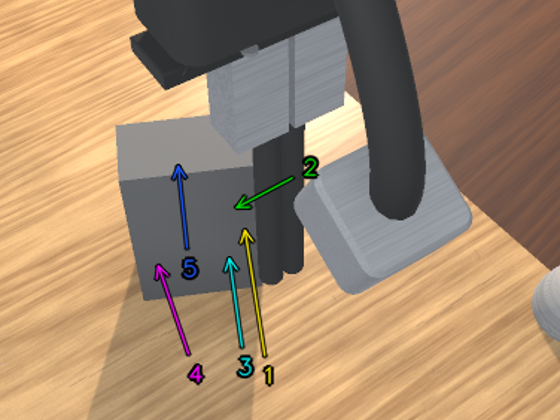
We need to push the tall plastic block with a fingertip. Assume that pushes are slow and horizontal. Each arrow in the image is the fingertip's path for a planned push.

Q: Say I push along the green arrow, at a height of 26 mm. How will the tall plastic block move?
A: It slides along with almost no turn.
